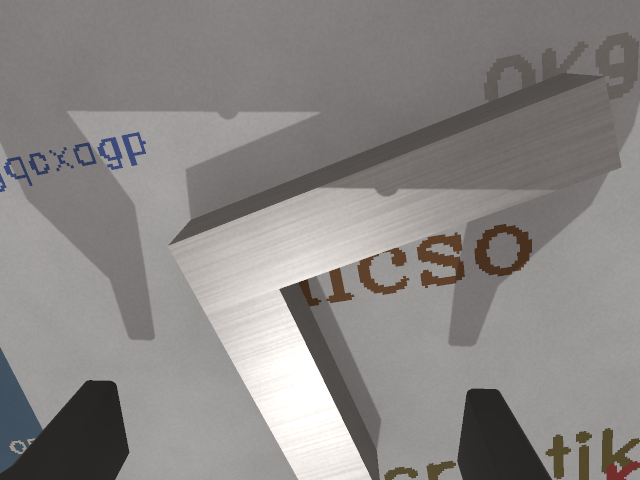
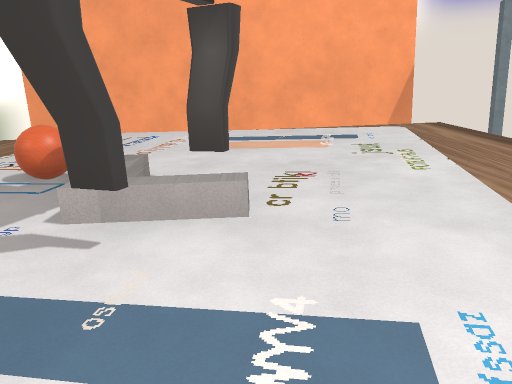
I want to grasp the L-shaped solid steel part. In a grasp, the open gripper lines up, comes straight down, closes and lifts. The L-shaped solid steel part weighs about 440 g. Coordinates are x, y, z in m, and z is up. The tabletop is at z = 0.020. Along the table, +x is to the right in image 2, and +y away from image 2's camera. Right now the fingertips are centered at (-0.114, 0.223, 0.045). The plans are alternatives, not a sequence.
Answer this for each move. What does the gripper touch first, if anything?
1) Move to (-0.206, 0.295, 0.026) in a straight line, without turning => The L-shaped solid steel part
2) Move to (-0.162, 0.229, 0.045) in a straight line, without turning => Nothing
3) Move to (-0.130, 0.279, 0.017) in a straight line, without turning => The L-shaped solid steel part
